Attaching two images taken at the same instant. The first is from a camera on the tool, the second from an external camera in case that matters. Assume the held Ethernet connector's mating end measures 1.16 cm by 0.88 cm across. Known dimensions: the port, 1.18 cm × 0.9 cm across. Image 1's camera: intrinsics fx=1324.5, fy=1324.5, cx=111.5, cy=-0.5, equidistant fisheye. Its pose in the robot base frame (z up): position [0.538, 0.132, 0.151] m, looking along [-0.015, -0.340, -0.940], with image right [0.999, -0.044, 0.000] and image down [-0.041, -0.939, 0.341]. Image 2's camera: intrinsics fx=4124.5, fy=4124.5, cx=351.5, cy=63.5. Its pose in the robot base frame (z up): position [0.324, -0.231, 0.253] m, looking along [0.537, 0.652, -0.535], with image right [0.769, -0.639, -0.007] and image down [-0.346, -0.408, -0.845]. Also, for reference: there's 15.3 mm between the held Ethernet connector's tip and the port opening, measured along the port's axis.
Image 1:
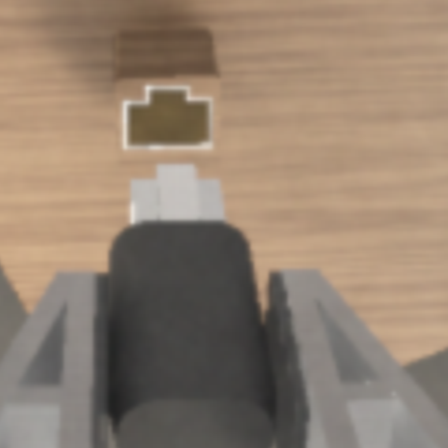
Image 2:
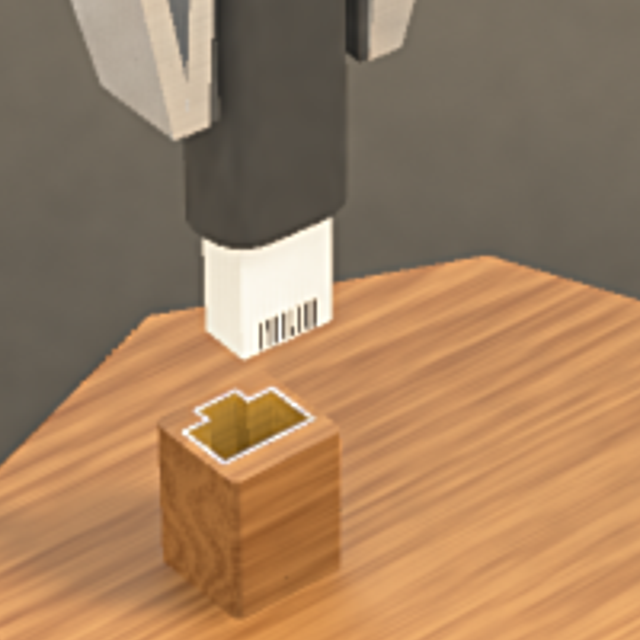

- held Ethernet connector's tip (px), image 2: (269, 326)
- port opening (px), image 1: (168, 124)

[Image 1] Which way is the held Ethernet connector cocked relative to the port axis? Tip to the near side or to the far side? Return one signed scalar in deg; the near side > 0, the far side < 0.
0
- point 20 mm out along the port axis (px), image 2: (244, 274)
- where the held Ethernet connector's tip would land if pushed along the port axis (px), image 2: (271, 442)
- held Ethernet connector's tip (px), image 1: (174, 199)
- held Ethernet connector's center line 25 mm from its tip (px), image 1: (183, 302)
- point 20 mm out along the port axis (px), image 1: (174, 190)
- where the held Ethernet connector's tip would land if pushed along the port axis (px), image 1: (169, 148)
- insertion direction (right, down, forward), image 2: [0.01, 0.84, 0.53]

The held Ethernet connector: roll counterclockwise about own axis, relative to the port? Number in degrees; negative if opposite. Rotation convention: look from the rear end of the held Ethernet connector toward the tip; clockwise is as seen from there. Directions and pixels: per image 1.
-2
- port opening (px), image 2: (248, 425)
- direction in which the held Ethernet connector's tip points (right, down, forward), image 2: [0.01, 0.84, 0.53]

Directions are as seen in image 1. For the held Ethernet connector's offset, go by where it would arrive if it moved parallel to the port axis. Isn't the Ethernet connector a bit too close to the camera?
No

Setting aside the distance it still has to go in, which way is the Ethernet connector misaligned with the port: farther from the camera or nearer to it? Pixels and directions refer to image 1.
Farther
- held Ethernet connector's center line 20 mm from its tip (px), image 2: (265, 169)
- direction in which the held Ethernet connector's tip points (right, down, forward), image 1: [0.00, -0.34, 0.94]
